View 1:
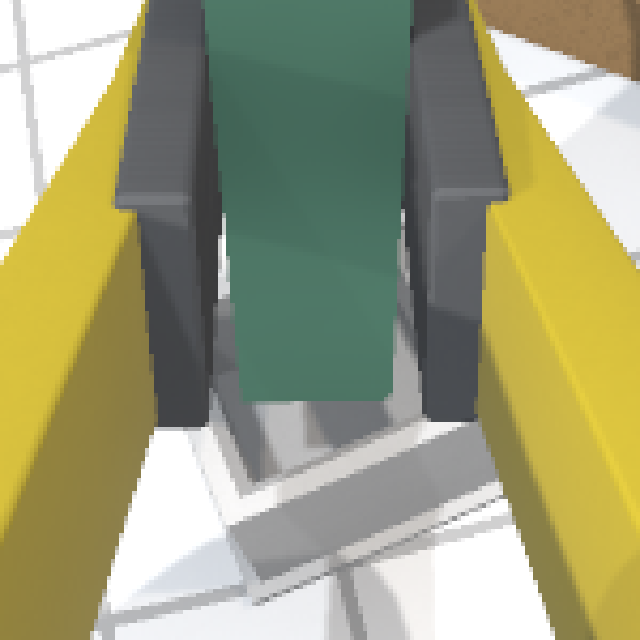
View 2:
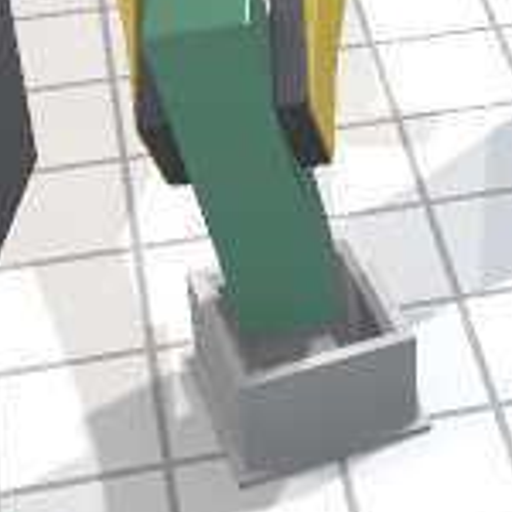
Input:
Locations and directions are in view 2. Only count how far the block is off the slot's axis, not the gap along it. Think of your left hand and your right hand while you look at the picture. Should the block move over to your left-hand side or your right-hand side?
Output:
It should move over to the right-hand side.
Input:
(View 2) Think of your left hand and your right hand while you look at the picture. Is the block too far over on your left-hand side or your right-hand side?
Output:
It's too far over on the left-hand side.
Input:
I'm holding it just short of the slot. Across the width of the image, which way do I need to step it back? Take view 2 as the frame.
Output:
To the right.
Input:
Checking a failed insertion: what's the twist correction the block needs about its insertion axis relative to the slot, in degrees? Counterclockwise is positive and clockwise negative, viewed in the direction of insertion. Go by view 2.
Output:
20°
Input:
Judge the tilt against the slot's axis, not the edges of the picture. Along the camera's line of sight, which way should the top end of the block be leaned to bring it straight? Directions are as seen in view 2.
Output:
Away from the camera
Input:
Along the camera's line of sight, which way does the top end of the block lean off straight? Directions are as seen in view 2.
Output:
Toward the camera
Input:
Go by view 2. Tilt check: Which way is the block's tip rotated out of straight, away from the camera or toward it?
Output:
The tip is rotated 5° away from the camera.
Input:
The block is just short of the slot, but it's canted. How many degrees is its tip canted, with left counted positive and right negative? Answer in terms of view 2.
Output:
-9°
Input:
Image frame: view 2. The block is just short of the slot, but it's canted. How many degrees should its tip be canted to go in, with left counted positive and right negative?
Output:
+9°
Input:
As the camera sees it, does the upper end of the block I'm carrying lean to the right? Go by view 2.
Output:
No
